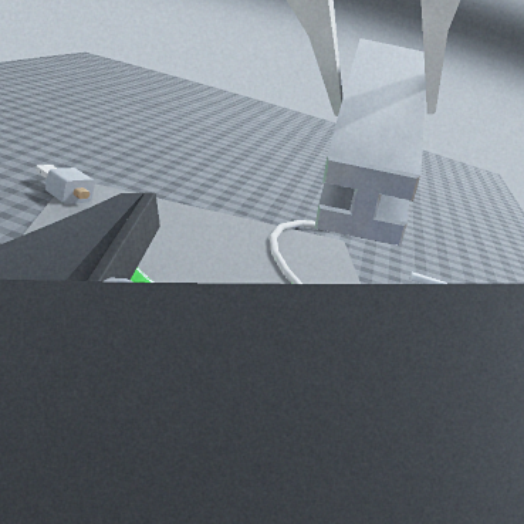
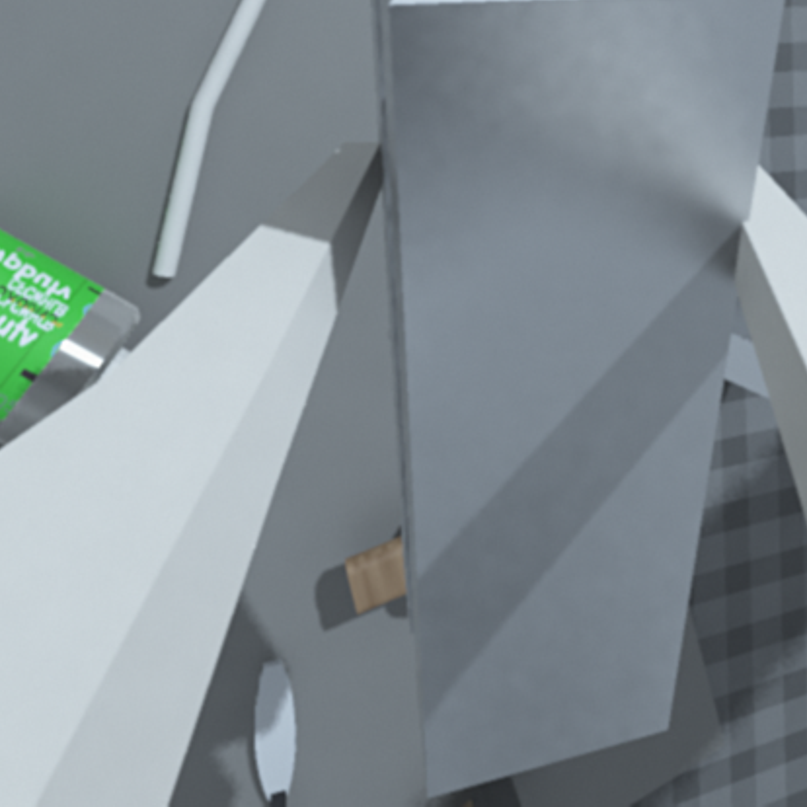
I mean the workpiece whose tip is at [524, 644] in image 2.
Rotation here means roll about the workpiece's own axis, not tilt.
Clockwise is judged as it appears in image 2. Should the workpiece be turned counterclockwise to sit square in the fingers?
no

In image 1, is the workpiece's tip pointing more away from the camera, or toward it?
toward
